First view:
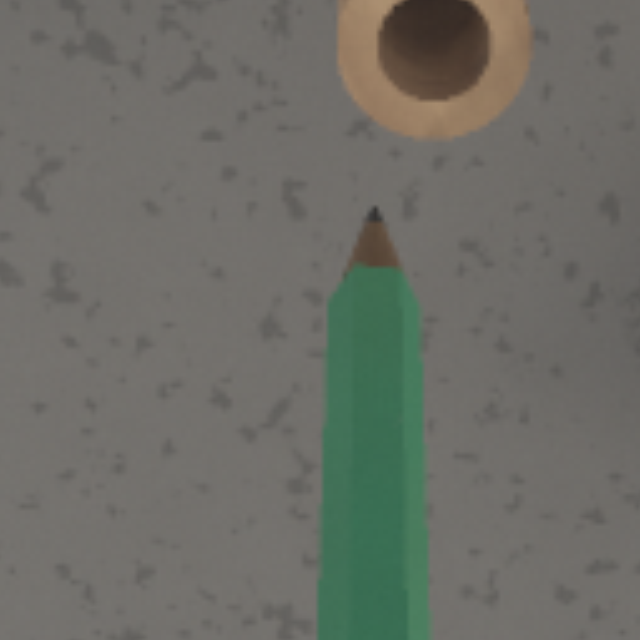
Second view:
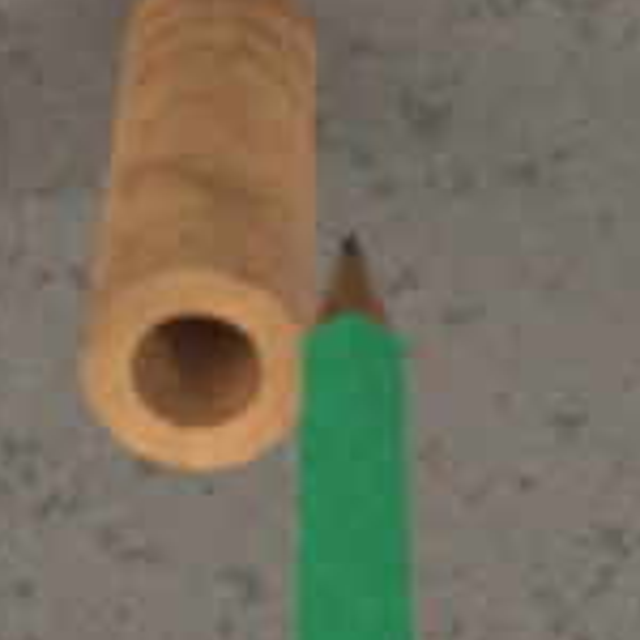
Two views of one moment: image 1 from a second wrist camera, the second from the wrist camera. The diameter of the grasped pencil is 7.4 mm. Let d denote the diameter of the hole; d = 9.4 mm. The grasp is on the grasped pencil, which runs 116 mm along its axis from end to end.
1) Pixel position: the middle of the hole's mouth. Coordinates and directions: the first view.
[434, 46]

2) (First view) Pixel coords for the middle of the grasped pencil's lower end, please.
[374, 210]

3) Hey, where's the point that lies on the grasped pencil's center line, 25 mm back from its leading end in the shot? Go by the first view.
[374, 351]

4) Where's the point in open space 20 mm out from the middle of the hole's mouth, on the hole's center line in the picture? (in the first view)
[439, 148]

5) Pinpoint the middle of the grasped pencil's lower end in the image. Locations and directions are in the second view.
[350, 237]

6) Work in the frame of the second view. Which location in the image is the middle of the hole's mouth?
[196, 372]

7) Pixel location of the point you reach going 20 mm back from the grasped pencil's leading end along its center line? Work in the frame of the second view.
[351, 385]

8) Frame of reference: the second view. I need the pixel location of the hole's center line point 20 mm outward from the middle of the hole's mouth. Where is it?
[185, 526]

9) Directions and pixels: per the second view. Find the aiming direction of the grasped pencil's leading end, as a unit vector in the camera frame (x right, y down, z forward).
[-0.01, -0.61, 0.80]

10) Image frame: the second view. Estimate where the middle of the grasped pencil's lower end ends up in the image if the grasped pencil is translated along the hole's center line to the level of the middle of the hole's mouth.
[350, 236]

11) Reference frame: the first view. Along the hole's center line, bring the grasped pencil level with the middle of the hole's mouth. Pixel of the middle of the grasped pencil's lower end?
[374, 209]

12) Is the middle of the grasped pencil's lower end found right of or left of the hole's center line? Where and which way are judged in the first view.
left

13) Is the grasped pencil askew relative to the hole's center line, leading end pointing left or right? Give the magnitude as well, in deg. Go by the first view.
0°

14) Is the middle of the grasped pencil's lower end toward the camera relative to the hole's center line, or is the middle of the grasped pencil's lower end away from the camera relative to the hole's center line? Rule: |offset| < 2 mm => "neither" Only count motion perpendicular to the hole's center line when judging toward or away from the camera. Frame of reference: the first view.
away

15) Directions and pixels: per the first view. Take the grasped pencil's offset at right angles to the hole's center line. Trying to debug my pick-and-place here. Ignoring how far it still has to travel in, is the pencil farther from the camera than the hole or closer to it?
Farther

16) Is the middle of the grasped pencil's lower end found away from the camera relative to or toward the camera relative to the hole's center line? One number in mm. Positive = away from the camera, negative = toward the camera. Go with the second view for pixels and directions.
-11

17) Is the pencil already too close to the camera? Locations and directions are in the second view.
Yes
